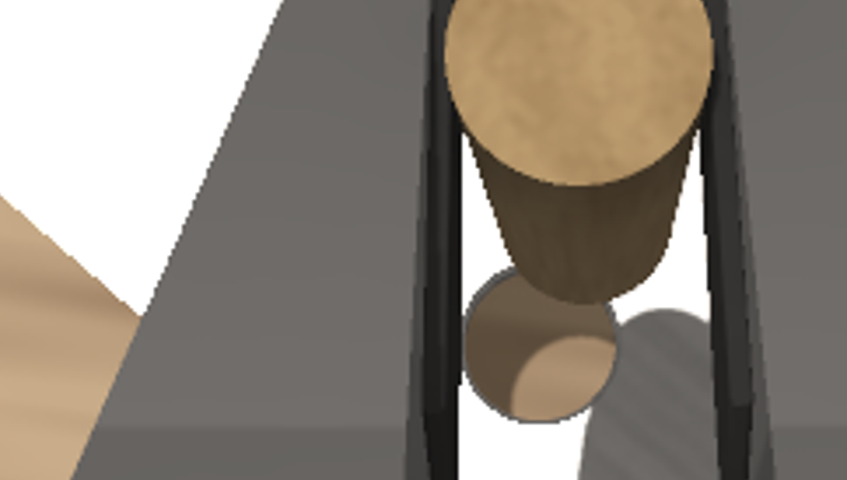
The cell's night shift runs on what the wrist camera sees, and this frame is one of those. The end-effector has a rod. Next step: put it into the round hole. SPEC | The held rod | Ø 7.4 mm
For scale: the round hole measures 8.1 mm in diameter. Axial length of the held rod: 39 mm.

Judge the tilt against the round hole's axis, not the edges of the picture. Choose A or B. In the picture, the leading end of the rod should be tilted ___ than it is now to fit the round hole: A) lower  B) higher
A
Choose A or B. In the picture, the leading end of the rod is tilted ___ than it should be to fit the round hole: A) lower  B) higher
B
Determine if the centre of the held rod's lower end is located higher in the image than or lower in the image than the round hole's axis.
Higher
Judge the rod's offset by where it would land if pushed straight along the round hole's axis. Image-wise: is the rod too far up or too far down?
Too far up
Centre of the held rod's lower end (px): (586, 215)
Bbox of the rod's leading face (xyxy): [498, 128, 673, 304]
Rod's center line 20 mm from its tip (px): (583, 149)
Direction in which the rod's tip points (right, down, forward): [0.01, 0.26, 0.97]
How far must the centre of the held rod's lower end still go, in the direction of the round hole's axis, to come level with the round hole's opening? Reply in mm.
Can't tell exactly when looking along the axis: roughly 26 to 41 mm. A side view would settle it.
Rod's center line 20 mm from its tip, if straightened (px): (584, 118)
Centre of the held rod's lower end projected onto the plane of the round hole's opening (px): (587, 314)
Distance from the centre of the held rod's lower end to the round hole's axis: 3.0 mm
